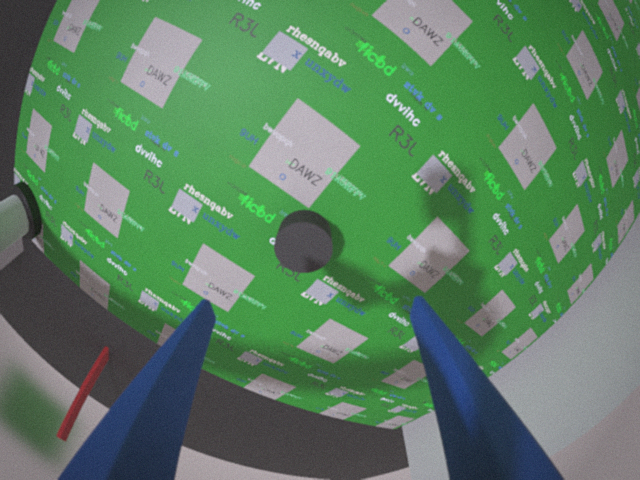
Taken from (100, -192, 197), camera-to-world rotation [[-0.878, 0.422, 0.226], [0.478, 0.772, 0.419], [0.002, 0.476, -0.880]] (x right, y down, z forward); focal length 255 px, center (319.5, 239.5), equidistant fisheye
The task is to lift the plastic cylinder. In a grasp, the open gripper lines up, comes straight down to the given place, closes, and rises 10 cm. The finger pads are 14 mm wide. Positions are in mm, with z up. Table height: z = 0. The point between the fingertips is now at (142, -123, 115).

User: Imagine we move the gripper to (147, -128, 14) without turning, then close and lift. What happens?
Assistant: It slips out as the fingers close.

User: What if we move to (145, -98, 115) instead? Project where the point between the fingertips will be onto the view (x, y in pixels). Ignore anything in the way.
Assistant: (329, 344)

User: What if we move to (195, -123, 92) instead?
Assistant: (234, 311)

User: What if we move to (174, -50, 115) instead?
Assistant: (323, 393)

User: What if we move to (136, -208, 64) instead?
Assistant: (243, 123)

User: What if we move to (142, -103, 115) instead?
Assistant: (331, 336)

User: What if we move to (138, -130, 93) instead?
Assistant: (311, 269)

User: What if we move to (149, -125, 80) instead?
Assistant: (299, 269)

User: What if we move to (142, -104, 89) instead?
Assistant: (329, 300)
